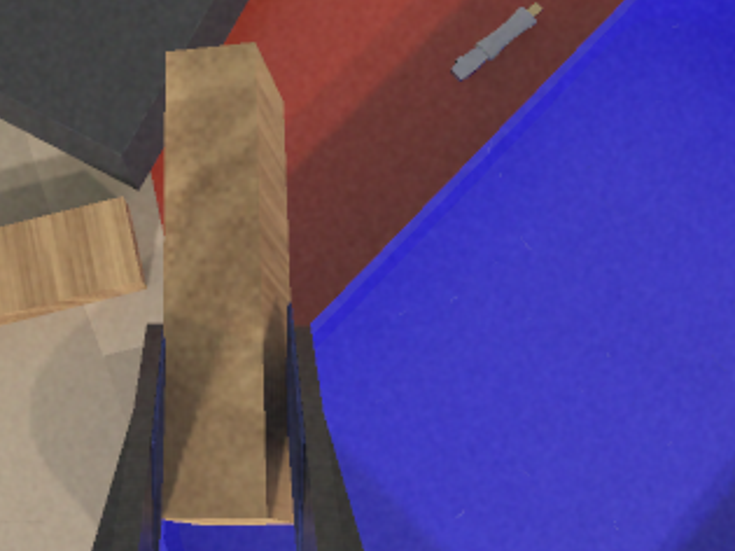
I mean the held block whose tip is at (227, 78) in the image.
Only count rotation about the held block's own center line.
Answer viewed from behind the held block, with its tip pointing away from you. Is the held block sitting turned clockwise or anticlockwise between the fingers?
anticlockwise

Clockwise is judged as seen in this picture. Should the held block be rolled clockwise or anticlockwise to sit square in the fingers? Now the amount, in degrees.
13° clockwise

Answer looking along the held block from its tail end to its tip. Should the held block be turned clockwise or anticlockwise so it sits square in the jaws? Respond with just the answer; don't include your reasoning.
clockwise

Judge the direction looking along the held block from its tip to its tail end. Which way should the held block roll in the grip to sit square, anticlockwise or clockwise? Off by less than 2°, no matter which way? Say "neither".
anticlockwise
